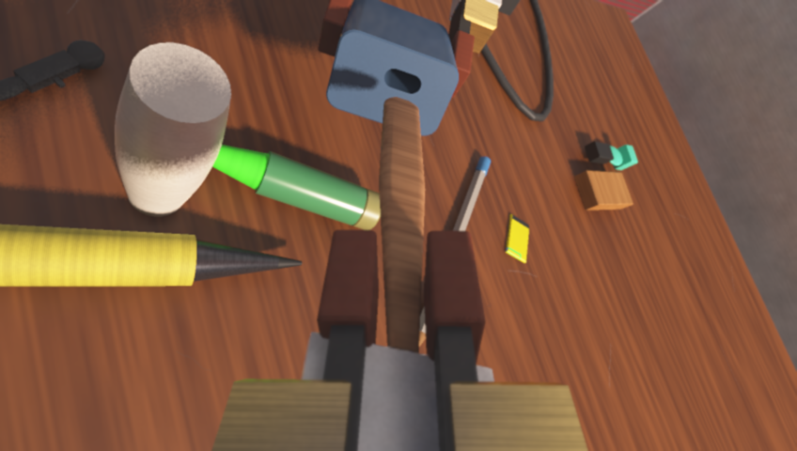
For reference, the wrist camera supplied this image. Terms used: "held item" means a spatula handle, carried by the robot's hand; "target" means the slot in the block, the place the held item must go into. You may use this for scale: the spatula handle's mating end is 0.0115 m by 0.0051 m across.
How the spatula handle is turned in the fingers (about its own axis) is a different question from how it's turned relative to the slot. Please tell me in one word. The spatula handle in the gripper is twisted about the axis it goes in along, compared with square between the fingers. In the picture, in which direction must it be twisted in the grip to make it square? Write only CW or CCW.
CCW
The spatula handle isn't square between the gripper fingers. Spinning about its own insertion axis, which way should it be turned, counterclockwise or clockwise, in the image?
counterclockwise
